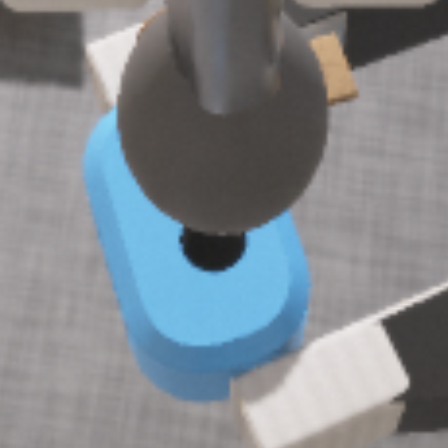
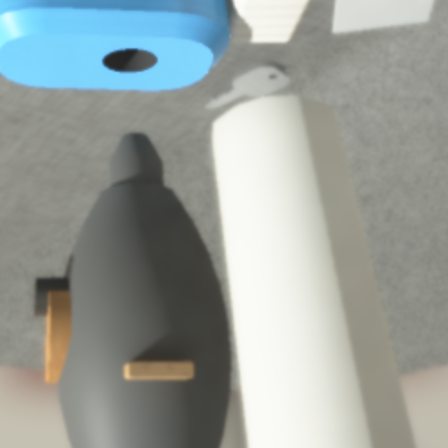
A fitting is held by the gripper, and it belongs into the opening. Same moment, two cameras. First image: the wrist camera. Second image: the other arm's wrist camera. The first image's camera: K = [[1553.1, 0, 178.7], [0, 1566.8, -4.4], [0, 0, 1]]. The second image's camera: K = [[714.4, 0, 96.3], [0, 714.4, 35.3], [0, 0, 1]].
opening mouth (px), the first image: (213, 239)
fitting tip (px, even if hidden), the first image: (224, 203)
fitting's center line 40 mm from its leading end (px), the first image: (221, 31)
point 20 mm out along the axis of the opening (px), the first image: (211, 173)
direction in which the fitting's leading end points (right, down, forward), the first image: [0.03, 0.45, 0.89]
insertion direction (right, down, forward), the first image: [0.03, 0.45, 0.89]
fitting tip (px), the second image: (134, 137)
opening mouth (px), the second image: (129, 61)
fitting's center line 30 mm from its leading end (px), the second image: (144, 420)
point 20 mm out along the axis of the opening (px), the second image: (135, 216)
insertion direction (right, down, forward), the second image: [-0.01, -0.88, 0.47]
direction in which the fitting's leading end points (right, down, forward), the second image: [-0.01, -0.88, 0.47]
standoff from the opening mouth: 10.7 mm
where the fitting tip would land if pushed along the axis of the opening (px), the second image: (132, 56)
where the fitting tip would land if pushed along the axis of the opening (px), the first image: (224, 237)

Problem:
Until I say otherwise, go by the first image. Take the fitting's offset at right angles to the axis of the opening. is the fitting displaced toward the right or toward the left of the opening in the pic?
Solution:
toward the right

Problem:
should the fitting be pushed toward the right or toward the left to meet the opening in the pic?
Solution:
toward the left

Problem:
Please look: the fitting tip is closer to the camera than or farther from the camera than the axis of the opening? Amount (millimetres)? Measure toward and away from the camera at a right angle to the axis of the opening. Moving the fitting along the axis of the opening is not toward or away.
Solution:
farther, 0.2 mm

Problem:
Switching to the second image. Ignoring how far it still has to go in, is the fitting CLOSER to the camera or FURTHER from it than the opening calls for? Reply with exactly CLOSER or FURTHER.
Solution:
CLOSER

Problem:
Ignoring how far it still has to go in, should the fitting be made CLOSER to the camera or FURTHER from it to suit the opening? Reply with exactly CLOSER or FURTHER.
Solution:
FURTHER
